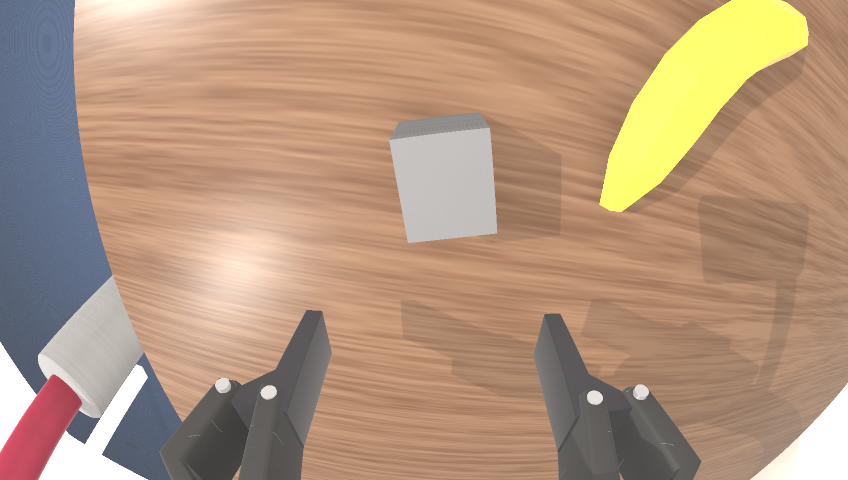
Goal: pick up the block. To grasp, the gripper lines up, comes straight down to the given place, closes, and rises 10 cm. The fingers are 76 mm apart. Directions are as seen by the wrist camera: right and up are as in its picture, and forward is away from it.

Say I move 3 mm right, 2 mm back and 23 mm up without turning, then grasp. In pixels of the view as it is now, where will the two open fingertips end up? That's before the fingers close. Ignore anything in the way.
[332, 270] and [550, 273]

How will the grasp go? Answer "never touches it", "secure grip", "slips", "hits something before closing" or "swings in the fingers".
never touches it

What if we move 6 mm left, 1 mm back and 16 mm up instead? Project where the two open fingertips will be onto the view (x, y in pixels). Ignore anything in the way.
[309, 289] and [526, 293]

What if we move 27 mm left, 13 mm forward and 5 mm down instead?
[274, 332] and [460, 341]
